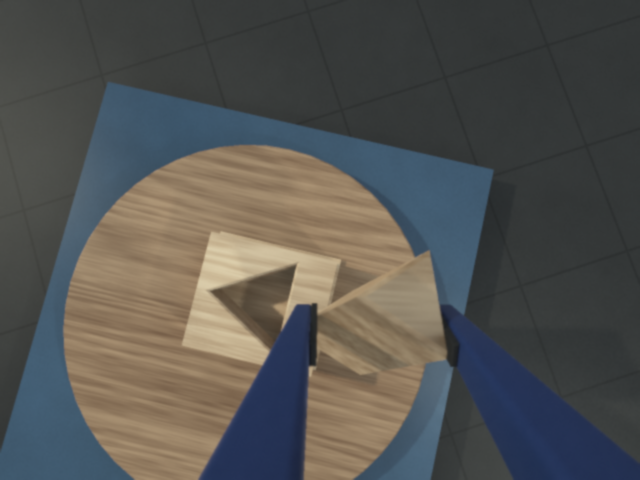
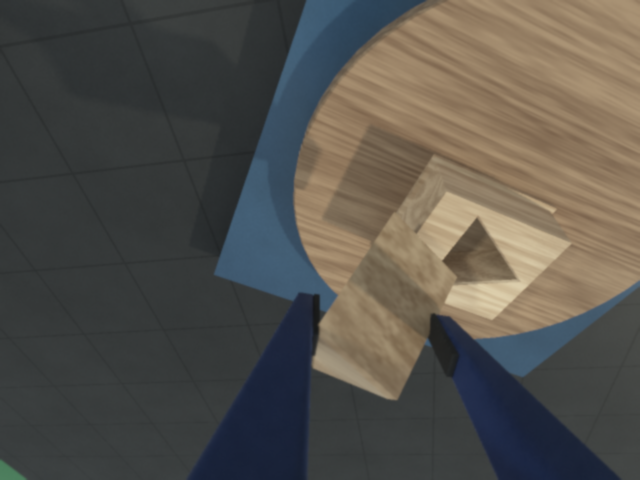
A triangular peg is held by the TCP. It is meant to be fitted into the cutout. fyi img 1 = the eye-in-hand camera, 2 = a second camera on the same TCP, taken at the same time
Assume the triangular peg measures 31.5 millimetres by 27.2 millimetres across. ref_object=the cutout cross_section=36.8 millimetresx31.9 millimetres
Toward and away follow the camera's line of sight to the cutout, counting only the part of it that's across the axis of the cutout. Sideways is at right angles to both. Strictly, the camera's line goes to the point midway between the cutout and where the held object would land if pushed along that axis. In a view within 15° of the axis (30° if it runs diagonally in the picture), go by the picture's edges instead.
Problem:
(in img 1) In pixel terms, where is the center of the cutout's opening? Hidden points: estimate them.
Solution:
(260, 303)

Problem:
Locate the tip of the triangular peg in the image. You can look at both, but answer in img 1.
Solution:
(333, 331)

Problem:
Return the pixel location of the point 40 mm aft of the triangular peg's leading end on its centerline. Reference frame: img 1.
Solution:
(395, 307)

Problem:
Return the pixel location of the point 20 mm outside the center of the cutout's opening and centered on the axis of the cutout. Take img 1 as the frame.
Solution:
(251, 306)

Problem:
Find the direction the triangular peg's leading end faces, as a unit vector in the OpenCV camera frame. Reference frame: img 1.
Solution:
[-0.43, 0.36, 0.83]

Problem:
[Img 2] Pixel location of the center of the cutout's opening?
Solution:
(472, 263)

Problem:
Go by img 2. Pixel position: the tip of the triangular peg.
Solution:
(409, 249)

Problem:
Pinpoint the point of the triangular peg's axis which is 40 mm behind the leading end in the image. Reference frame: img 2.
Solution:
(354, 341)

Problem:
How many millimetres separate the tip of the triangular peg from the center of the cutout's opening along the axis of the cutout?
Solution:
10.7 mm

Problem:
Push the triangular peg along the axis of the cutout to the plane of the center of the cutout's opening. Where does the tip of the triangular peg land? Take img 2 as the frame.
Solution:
(406, 231)

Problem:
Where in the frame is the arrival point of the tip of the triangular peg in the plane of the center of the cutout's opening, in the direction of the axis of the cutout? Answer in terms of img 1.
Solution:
(332, 328)

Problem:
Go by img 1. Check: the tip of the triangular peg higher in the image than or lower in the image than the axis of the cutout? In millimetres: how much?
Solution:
lower, 9.8 mm

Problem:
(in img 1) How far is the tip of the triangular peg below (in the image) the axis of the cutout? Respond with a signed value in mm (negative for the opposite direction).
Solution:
9.8

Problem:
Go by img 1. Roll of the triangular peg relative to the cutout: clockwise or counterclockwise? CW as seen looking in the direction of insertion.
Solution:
counterclockwise

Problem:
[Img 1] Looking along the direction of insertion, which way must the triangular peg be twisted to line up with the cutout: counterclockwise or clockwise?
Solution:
clockwise

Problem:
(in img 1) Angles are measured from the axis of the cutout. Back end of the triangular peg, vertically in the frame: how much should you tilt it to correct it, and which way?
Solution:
17.0°, down

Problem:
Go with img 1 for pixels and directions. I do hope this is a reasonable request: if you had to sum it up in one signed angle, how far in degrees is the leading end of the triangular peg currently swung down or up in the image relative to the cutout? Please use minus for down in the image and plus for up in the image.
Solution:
-17.0°

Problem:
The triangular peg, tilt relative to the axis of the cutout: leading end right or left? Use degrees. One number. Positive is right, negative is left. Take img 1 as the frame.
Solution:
-25.4

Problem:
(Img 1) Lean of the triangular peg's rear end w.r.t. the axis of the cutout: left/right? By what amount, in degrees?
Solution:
right, 25.4°
